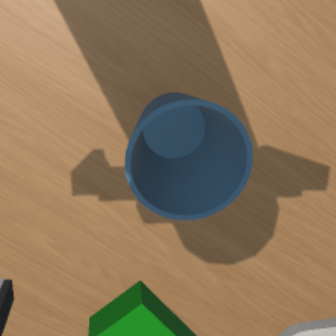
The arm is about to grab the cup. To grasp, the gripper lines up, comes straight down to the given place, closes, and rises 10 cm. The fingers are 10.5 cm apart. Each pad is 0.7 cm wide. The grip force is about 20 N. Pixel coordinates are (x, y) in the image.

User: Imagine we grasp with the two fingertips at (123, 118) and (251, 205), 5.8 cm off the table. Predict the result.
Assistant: It's held firmly, and lifts cleanly.
